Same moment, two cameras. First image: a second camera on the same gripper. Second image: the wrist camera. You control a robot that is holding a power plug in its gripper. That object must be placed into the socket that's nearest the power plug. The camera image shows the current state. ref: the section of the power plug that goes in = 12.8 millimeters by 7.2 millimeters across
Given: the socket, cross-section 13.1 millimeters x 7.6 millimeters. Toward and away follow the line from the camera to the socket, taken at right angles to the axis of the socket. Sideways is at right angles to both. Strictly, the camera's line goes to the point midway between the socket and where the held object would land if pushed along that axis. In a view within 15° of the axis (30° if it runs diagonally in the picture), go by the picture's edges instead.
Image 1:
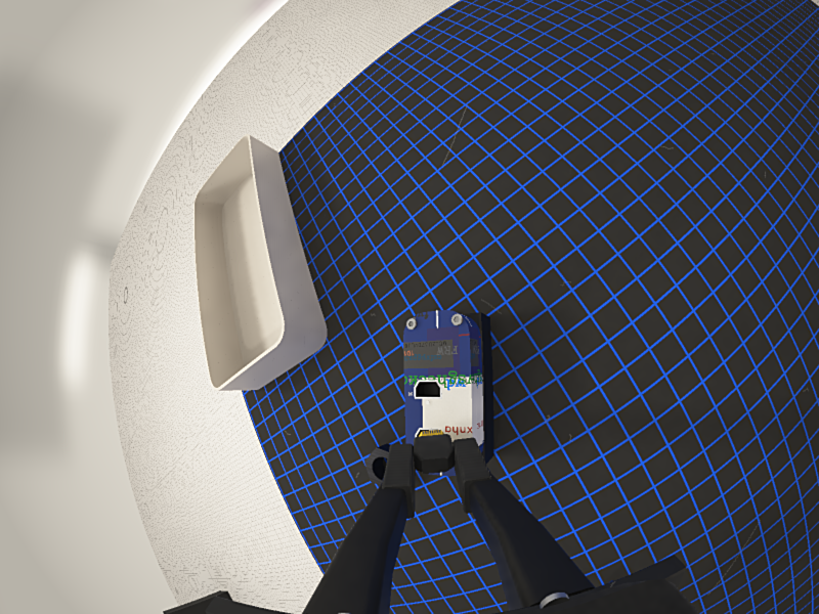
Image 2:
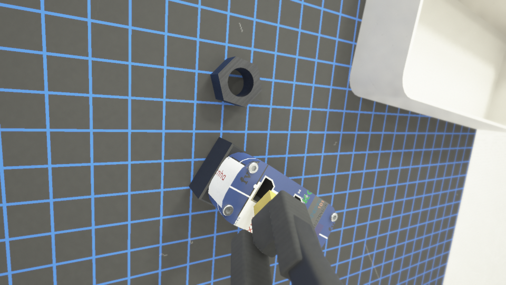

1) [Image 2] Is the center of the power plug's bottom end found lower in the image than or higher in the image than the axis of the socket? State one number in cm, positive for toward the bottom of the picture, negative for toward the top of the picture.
0.34
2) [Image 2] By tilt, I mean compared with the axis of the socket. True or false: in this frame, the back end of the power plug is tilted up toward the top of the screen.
False
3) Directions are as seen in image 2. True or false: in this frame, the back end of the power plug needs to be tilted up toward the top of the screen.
True
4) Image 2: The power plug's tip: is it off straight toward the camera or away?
Away, by 10°.
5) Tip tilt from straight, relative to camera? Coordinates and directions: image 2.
10° away from the camera.
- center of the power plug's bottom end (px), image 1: (431, 437)
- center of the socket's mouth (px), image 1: (428, 437)
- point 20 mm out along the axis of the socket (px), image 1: (410, 446)
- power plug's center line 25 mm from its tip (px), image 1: (434, 460)
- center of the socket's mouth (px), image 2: (264, 191)
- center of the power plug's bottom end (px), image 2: (266, 201)
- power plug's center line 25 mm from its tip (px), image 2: (273, 239)
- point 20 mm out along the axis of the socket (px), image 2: (286, 206)
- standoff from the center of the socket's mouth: 0.43 cm
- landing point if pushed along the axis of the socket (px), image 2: (262, 198)
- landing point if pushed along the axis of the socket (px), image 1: (435, 435)
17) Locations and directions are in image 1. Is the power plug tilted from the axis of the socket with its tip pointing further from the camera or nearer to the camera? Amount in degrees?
further, 18°
